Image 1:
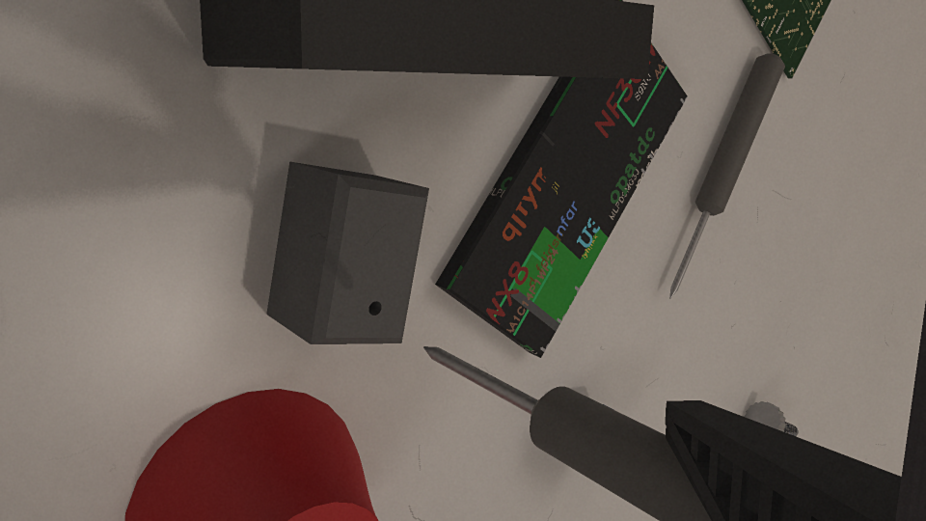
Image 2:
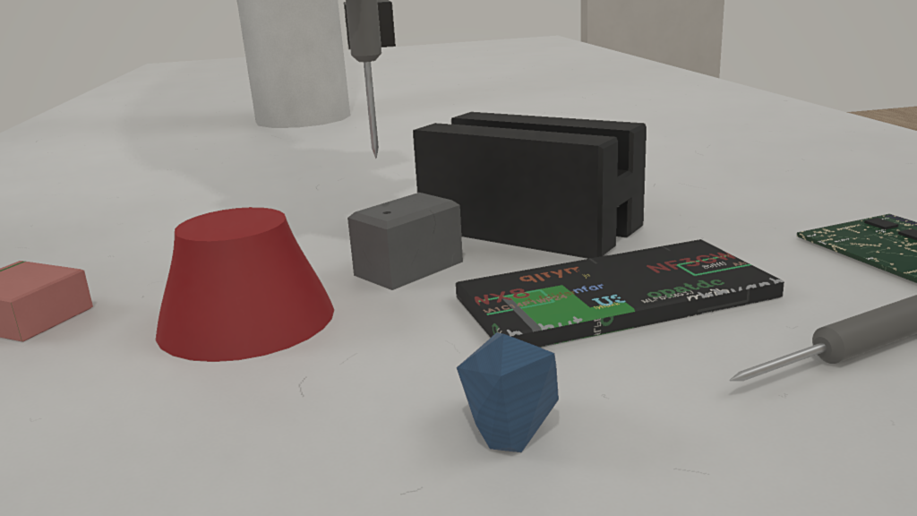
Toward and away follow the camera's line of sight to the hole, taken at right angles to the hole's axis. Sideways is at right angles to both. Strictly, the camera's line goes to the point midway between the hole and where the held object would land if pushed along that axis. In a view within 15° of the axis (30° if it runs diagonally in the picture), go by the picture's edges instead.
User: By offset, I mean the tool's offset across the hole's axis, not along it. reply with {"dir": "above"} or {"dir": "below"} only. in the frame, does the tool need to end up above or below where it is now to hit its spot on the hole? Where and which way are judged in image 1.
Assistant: {"dir": "above"}
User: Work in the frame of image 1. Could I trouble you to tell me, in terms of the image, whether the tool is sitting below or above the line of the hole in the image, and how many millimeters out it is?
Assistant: Below, 2.1 mm
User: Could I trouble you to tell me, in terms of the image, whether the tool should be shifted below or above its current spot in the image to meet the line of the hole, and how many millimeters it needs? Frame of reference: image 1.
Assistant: Above, 2.1 mm
